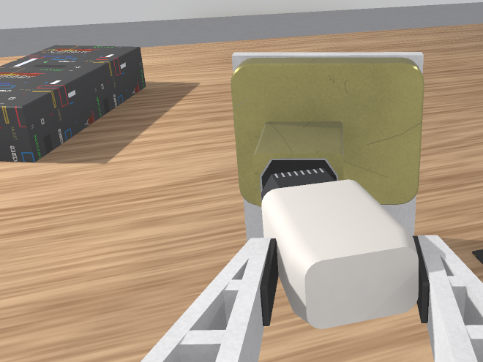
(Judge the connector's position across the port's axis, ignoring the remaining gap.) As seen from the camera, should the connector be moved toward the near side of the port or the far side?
near

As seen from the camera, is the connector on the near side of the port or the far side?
far

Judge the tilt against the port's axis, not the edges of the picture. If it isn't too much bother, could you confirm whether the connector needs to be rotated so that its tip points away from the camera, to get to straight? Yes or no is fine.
No

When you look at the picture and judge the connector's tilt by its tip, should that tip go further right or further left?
The tip should go further right.
